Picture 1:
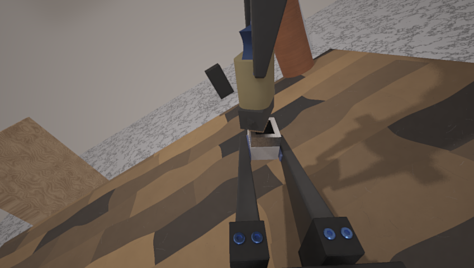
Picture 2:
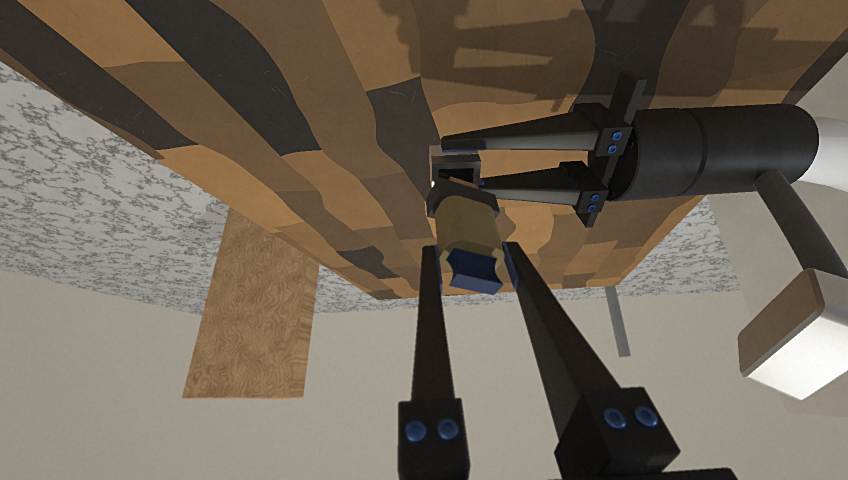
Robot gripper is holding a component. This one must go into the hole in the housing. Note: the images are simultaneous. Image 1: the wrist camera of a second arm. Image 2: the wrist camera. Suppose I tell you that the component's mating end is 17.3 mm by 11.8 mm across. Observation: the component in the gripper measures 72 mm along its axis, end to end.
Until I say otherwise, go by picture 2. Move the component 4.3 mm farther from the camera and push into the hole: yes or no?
No. That move goes the wrong way. Tilt the component's tail end 6° closer to the camera, pivoting on its leading end. Roll it 23° counterclockwise, as seen from its tail end. Shift the component 4.3 mm closer to the camera. Then push it straight in.
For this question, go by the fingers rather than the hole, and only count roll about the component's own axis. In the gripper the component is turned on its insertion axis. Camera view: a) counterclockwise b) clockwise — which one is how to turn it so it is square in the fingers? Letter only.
a
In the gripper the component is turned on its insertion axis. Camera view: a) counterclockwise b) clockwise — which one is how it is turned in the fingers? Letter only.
b
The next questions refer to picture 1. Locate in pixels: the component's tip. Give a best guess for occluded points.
(259, 125)
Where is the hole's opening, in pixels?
(263, 126)
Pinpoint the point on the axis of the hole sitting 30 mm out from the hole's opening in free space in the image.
(266, 93)
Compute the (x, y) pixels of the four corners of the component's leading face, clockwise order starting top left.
(255, 119), (268, 121), (263, 132), (249, 130)
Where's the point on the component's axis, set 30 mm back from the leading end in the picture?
(256, 91)
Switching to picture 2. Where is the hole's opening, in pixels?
(455, 179)
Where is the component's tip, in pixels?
(458, 187)
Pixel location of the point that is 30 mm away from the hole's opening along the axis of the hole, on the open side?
(462, 209)
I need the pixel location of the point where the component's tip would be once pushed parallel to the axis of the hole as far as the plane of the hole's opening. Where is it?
(458, 185)
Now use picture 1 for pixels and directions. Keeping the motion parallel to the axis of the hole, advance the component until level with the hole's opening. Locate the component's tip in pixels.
(258, 128)
